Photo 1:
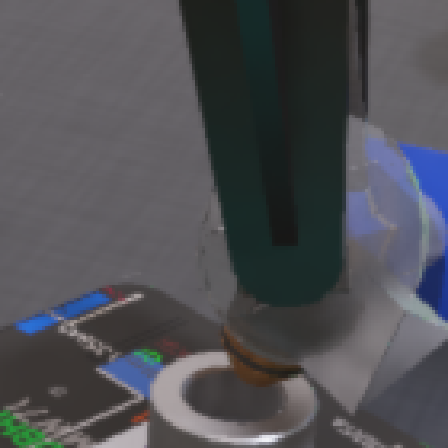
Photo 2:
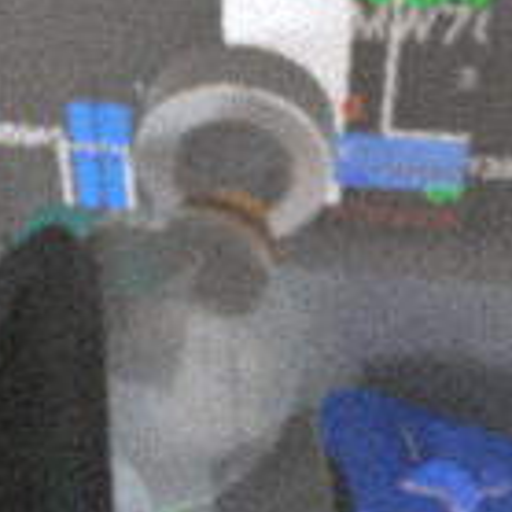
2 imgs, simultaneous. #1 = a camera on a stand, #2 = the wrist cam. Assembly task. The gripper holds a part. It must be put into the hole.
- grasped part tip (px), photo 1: [254, 371]
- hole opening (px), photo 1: [234, 393]
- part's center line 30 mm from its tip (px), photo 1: [333, 196]
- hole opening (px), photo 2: [231, 170]
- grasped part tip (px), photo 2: [242, 210]
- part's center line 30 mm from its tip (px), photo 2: [121, 413]
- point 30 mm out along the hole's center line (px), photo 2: [191, 372]
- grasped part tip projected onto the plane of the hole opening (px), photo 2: [243, 204]
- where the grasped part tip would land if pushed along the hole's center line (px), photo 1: [253, 377]
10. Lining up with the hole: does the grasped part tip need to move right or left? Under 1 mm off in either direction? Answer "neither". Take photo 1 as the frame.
left
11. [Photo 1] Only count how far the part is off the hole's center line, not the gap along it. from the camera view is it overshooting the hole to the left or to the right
to the right
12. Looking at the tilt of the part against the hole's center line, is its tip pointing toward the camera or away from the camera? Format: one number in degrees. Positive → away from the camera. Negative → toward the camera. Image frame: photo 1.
8
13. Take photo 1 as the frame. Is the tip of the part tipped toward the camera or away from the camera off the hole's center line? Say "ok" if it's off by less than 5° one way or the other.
away
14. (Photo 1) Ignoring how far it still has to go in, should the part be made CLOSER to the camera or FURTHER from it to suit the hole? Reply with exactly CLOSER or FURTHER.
CLOSER
